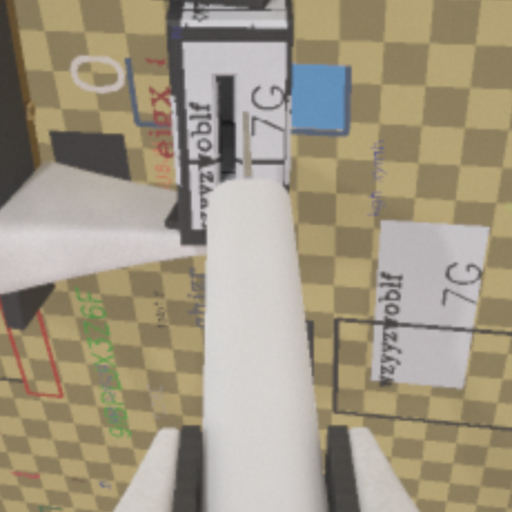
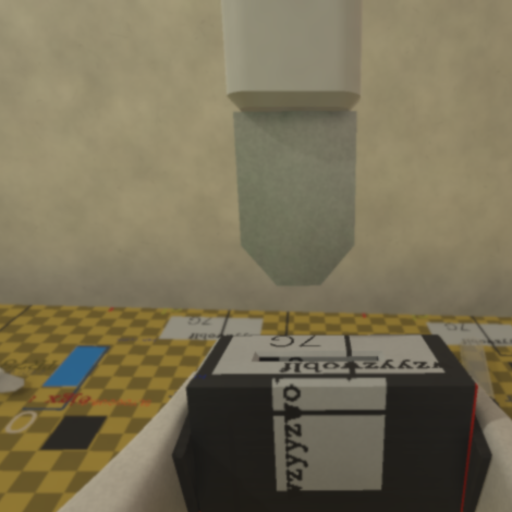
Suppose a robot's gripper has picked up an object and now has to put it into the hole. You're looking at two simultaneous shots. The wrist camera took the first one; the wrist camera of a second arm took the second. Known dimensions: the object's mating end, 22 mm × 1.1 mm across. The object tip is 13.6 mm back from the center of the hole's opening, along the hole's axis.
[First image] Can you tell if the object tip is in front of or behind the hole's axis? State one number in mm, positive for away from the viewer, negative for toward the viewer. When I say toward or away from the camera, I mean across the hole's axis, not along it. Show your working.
The first image: tip at (244, 147), hole at (226, 134)
The second image: tip at (298, 285), hole at (318, 356)
Let g be the gap along the axis, d the offset away from the first image's camera, and s the offset to the right in the first image
s ≈ 3.8 mm
In the first image it looks 2.2 mm out along the axis: 0.44 g + 0.9 d - 0.02 s = 2.2
In the second image it looks 14.1 mm out along the axis: 0.92 g - 0.02 d + 0.39 s = 14.1
Solving: g = 13.6 mm, d = -4.1 mm
So: -4.1
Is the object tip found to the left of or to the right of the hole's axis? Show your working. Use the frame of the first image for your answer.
Tip at (244, 147), hole at (226, 134)
Gap along the axis ≈ 13.6 mm
Pushed straight in, it lands at (245, 116)
Its miss has a component of 18.1 px to the right
Scale that way ≈ 4.82 px/mm
Offset = 18.1 / 4.82 = 3.8 mm
So: Right
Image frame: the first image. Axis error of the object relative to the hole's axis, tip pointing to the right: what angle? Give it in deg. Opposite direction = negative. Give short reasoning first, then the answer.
Tip at (244, 147)
50 mm back along its center line: (252, 301)
If it were straight, that would be at (243, 301)
The difference has a component of 9.4 px to the right
At about 6.7 px/mm, that's 9.4 / 6.7 = 1.4 mm
Its tail end leans asin(1.4 / 50) = 2° that way, so its tip points to the left
So: -2
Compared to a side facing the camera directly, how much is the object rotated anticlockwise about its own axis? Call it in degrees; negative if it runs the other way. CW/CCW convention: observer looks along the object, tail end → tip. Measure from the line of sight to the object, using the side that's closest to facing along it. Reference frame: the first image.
-2
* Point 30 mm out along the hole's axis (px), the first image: (223, 208)
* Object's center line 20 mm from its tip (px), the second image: (296, 179)
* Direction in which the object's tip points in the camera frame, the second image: [0.00, 0.96, 0.29]
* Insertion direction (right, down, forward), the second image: [0.00, 0.95, 0.31]
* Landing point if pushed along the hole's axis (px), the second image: (300, 348)
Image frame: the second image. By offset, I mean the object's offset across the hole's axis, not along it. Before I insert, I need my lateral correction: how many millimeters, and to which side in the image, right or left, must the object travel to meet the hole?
3.8 mm, right
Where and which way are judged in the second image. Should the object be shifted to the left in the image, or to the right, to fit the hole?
It should be shifted to the right.
